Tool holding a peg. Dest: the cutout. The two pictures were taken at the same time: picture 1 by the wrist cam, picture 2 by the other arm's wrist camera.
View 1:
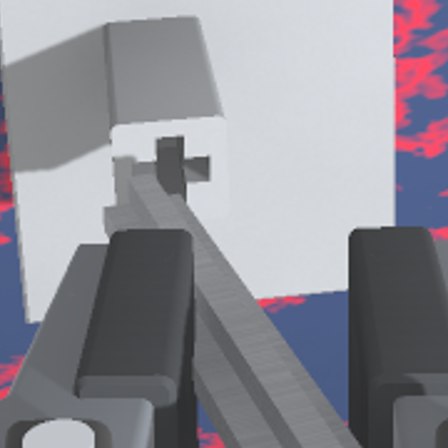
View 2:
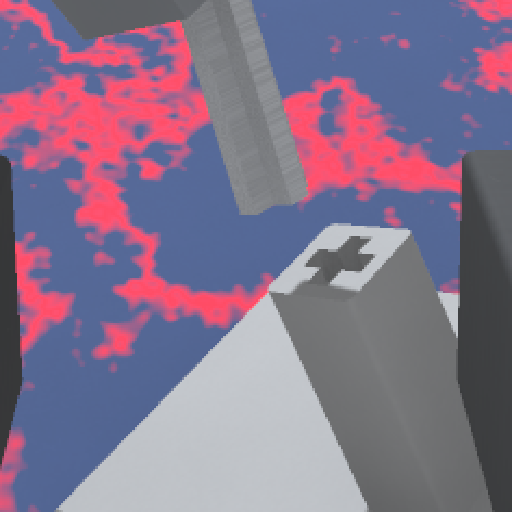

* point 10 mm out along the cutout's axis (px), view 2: (306, 186)
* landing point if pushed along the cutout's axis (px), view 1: (136, 165)
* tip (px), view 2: (274, 200)
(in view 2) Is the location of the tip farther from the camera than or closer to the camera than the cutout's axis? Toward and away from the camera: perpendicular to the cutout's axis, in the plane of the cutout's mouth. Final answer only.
closer
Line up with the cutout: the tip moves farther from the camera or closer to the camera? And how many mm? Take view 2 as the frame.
farther, 1.5 mm
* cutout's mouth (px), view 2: (339, 260)
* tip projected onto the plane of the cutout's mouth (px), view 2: (310, 280)
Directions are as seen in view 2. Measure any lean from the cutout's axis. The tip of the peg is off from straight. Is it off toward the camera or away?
toward
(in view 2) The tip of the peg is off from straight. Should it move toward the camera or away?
away
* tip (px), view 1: (142, 211)
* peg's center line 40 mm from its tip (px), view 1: (270, 414)
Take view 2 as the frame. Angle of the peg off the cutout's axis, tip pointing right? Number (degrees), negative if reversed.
-7
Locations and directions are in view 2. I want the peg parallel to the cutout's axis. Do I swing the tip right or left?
right
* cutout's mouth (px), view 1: (171, 172)
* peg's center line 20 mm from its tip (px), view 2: (222, 31)
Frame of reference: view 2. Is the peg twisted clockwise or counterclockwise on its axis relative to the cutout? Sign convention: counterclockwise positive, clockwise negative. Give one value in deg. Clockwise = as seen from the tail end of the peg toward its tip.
-1
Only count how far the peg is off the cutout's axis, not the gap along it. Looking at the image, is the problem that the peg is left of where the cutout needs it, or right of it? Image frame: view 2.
It's left of it.
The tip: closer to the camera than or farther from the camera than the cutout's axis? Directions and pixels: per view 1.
closer
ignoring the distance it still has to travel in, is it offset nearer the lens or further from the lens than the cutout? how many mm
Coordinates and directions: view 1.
nearer the lens, 1.6 mm
